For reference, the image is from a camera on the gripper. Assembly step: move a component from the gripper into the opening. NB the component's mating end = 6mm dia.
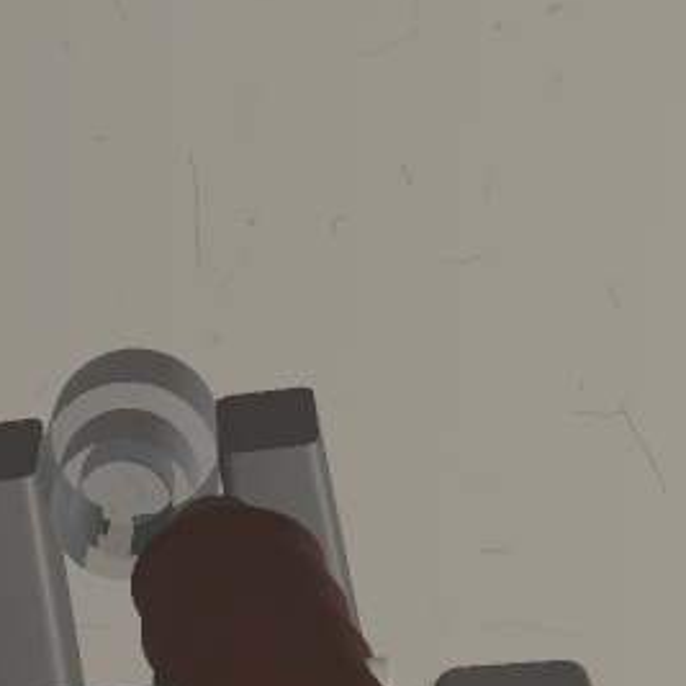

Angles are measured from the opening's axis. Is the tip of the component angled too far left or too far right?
Too far left
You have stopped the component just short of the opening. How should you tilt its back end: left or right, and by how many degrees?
Left, 6°
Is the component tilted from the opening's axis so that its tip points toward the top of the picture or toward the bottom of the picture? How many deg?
0°
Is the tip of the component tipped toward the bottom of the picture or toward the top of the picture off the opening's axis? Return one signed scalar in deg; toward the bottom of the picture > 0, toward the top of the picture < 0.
0
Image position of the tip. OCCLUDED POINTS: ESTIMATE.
(215, 540)
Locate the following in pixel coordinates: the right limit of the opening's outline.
(171, 510)
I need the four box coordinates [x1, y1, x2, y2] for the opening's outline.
[73, 462, 171, 557]
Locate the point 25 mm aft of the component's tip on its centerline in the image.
(258, 665)
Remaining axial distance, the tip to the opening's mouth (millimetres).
Hard to tell when looking along the axis: roughly 1 to 18 mm. A side view would help.
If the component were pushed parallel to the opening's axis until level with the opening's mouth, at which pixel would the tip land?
(217, 511)
